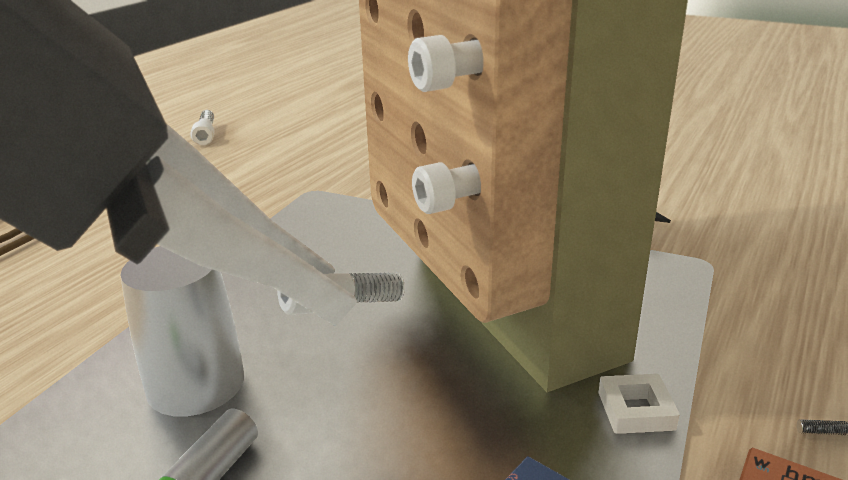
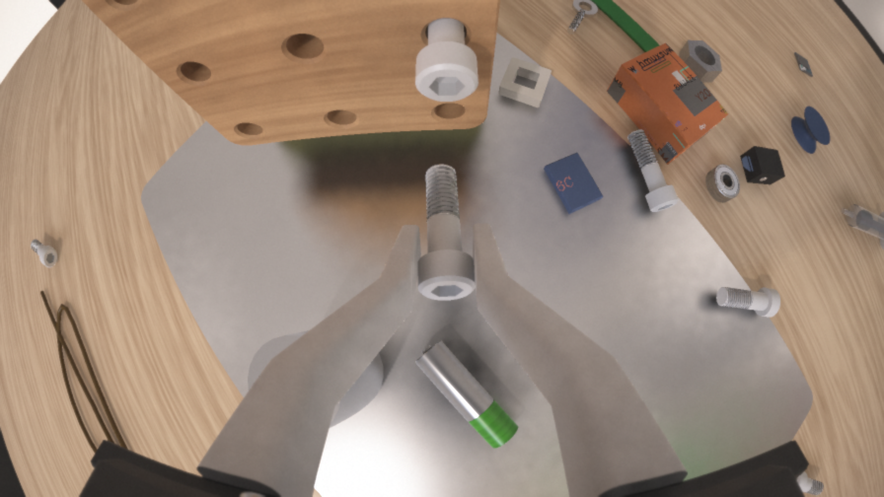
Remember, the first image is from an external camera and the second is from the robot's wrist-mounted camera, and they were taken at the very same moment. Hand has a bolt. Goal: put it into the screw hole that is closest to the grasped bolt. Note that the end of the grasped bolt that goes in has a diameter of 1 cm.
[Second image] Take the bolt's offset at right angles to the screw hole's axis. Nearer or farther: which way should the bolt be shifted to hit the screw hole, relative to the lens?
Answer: Farther
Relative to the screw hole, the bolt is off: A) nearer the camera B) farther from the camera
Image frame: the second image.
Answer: A
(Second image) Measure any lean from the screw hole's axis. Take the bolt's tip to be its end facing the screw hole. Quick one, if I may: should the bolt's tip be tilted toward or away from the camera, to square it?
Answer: Toward
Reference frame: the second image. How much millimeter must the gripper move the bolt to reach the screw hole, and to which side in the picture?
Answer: 3 mm to the right
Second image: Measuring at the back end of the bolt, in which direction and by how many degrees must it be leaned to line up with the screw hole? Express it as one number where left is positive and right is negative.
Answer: +2°
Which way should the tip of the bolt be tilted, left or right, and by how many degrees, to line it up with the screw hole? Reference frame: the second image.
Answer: Right, 2 degrees
